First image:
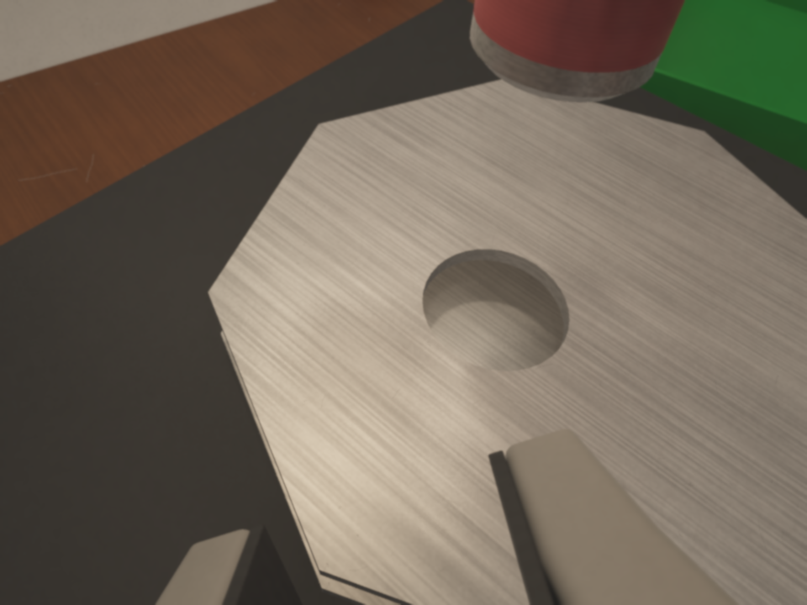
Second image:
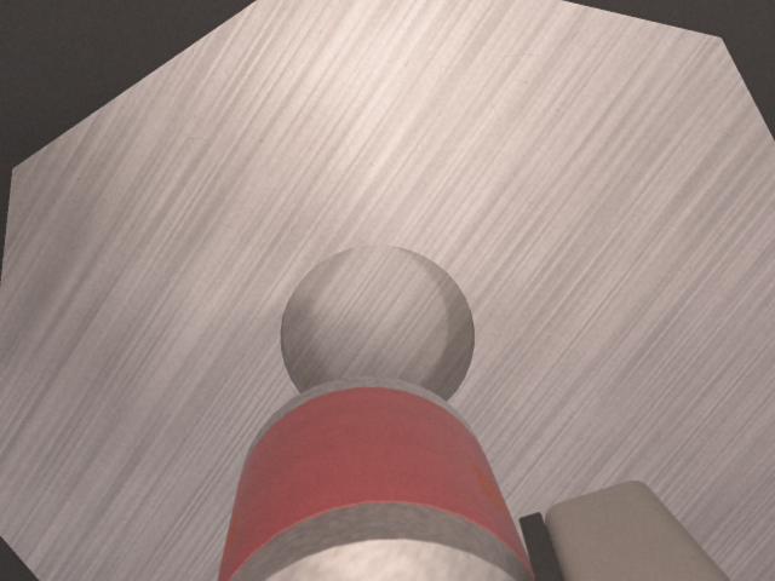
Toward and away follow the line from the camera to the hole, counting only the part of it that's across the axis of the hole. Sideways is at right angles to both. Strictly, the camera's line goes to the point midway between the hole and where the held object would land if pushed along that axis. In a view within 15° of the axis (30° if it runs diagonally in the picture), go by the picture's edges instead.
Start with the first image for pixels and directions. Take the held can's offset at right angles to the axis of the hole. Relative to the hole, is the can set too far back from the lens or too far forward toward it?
Too far forward toward the lens, 2.7 mm.
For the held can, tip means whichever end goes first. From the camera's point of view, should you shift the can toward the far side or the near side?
The far side
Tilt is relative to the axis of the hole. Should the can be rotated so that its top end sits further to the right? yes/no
yes
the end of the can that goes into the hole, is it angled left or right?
right
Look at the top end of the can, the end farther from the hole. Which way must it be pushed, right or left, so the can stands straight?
Right
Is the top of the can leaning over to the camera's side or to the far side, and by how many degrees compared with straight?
To the far side, 3 degrees.
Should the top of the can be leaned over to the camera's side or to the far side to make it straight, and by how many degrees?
To the camera's side, 3 degrees.
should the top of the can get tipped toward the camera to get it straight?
yes
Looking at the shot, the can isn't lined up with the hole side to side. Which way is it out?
Left
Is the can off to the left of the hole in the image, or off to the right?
It's off to the left.
